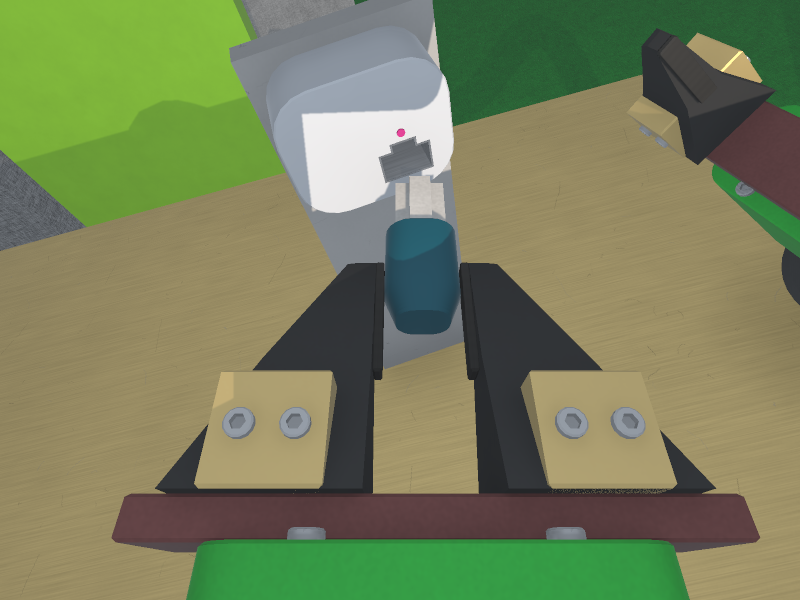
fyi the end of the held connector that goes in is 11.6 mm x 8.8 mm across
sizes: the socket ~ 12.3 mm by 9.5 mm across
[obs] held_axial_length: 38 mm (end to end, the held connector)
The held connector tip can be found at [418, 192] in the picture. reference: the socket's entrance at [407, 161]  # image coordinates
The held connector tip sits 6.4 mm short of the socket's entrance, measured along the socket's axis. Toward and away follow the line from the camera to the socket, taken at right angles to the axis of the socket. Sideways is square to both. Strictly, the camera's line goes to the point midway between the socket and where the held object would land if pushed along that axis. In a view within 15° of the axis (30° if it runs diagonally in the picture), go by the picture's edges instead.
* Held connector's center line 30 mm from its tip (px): [422, 290]
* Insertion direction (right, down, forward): [-0.28, -0.77, 0.58]
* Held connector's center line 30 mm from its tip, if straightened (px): [461, 280]
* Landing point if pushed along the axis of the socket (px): [411, 177]

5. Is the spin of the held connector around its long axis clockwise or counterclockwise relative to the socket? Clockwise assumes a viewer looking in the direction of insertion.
Clockwise

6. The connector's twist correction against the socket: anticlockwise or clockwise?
The twist correction is anticlockwise.

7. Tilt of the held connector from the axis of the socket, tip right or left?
Right

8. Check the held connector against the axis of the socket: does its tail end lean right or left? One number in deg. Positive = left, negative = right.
16

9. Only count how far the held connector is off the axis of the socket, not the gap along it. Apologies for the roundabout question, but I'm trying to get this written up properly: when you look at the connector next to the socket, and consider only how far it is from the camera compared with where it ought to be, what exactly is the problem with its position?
It's too far from the camera
